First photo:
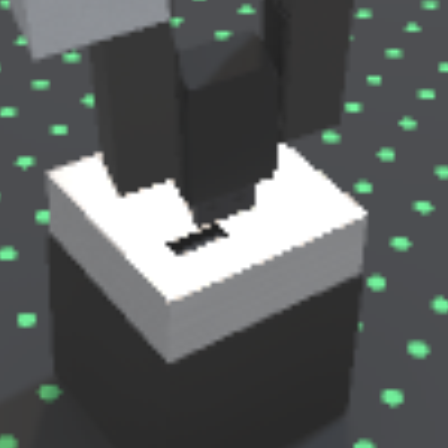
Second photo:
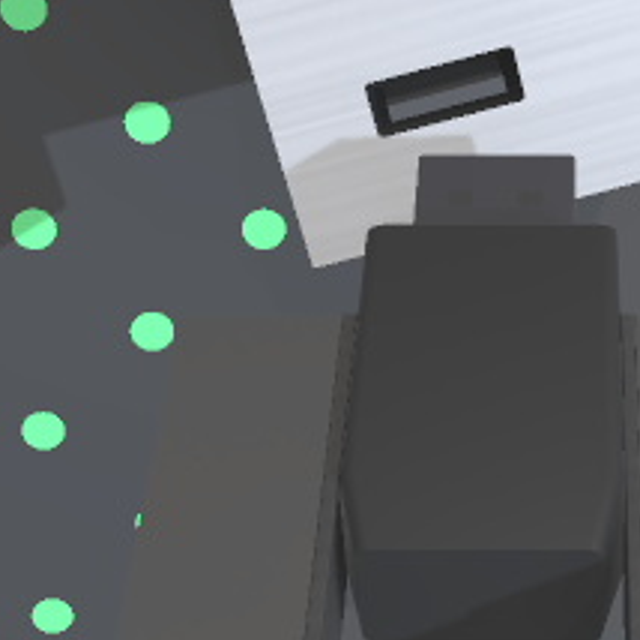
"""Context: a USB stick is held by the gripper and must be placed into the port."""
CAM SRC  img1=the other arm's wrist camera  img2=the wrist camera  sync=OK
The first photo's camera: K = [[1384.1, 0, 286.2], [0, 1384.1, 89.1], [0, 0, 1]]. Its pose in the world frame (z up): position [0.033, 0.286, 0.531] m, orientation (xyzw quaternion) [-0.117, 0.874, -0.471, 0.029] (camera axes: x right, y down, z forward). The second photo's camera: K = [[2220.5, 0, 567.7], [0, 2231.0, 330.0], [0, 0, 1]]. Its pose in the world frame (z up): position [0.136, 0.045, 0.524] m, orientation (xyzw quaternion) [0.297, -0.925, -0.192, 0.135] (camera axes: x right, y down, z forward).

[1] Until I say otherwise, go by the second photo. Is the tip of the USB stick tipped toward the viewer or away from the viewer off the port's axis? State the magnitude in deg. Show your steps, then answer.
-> Tip at (497, 177)
30 mm back along its center line: (486, 445)
If it were straight, that would be at (547, 350)
The difference has a component of 84.9 px away from the viewer
At about 13.34 px/mm, that's 84.9 / 13.34 = 6.4 mm
Its rear end leans asin(6.4 / 30) = 12° that way, so its tip points toward the viewer
Answer: toward, 12°
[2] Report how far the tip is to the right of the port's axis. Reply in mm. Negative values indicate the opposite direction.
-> 2.2
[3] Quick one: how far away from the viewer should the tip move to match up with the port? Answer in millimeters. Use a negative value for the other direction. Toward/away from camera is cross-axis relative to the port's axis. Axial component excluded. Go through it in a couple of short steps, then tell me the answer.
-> The second photo: tip at (497, 177), port at (445, 92)
The first photo: tip at (221, 210), port at (197, 239)
Let g be the gap along the axis, d the offset away from the second photo's camera, and s the offset to the right in the second photo
s ≈ 2.2 mm
In the second photo it looks 7.3 mm out along the axis: 0.35 g + 0.94 d - 0.02 s = 7.3
In the first photo it looks 5.5 mm out along the axis: 0.77 g - 0.53 d + 0.37 s = 5.5
Solving: g = 9.1 mm, d = 4.4 mm
Answer: -4.4
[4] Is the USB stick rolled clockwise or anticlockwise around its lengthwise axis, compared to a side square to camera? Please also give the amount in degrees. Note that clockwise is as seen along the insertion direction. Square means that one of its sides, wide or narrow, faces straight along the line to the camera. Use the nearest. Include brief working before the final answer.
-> Across its tip, its midline runs from (420, 177) to (575, 177)
Square to the camera, that would run from (419, 173) to (575, 180)
So it's rolled about 3° anticlockwise
Answer: anticlockwise, 3°
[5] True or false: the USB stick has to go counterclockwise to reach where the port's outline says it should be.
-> True.
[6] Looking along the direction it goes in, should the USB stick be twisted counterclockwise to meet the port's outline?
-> Yes.
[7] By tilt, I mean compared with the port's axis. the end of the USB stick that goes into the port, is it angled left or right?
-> right
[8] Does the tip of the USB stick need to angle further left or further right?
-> Further left
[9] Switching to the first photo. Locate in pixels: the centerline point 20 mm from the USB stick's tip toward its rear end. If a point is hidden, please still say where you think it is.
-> (221, 146)
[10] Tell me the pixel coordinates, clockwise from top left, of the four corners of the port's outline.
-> (164, 243), (217, 221), (230, 234), (178, 257)
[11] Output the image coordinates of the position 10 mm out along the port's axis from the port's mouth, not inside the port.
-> (199, 199)
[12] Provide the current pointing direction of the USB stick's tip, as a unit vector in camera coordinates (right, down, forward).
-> [-0.04, 0.64, 0.77]
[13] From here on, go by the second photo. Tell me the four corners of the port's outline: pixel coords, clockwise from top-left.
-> (363, 84), (512, 45), (526, 99), (379, 138)
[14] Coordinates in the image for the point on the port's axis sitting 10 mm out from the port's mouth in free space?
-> (456, 137)
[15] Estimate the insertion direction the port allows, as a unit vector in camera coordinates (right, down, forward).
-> [-0.14, -0.44, 0.89]
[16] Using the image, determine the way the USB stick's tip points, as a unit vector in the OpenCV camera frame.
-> [0.00, -0.65, 0.76]
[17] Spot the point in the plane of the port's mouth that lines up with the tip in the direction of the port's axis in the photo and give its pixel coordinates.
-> (485, 134)
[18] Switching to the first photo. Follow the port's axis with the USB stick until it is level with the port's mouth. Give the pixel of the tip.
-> (220, 247)
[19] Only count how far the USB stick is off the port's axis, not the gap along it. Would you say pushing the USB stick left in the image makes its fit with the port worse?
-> No
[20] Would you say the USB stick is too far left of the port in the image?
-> No
